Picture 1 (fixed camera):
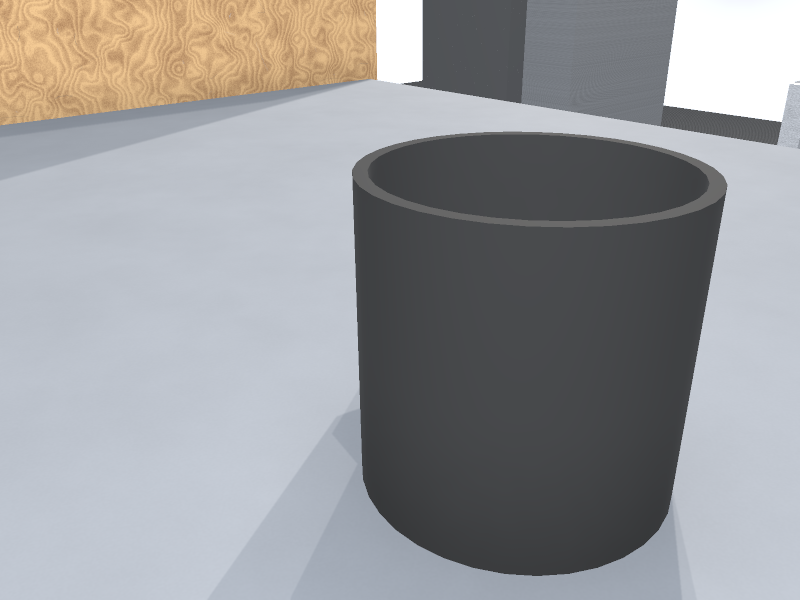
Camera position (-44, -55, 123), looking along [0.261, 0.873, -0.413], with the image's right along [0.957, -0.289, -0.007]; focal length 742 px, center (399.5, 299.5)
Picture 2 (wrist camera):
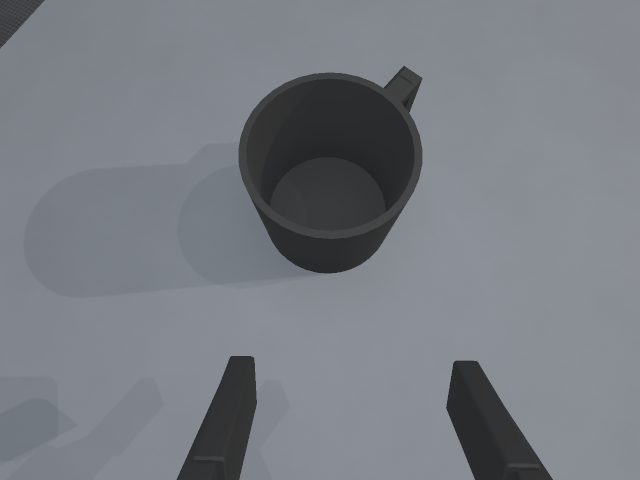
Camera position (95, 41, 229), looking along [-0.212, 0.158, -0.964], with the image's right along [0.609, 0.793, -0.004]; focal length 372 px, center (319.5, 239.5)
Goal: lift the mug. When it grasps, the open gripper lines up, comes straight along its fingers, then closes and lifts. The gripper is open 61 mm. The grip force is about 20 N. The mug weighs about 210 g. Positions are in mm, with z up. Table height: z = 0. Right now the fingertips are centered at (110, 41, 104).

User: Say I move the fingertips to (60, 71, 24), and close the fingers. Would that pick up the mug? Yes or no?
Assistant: No

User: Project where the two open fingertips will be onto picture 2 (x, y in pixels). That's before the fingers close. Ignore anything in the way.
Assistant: (272, 257) and (380, 259)

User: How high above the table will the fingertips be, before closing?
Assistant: 24 mm

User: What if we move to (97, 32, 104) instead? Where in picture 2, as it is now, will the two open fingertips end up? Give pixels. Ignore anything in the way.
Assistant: (208, 364) and (399, 368)

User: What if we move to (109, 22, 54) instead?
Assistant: (237, 394) and (377, 397)

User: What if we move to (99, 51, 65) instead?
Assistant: (276, 333) and (418, 335)

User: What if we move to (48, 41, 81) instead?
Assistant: (178, 247) and (326, 249)
